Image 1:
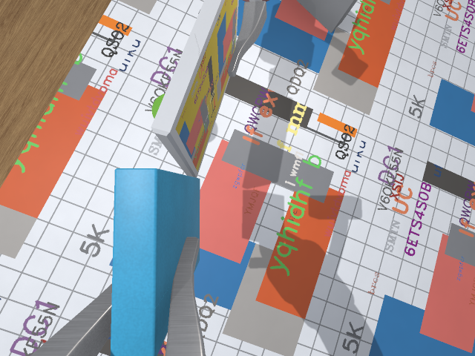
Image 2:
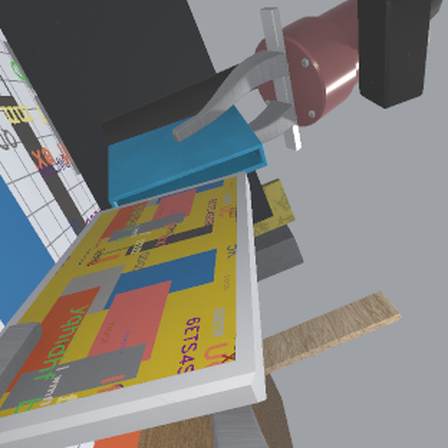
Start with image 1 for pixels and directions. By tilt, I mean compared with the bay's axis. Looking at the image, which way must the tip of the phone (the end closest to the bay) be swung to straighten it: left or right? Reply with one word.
right
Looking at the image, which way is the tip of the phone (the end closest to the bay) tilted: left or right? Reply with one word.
left
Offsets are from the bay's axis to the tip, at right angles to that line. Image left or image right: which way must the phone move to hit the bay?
Image left
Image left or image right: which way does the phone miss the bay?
Image right
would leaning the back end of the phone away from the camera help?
no
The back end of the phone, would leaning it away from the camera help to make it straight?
No
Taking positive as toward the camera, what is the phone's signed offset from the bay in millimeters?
-10 mm
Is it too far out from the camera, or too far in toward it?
Too far out from the camera, 10 mm.
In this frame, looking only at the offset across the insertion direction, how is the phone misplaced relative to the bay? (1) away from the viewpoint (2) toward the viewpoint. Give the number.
1
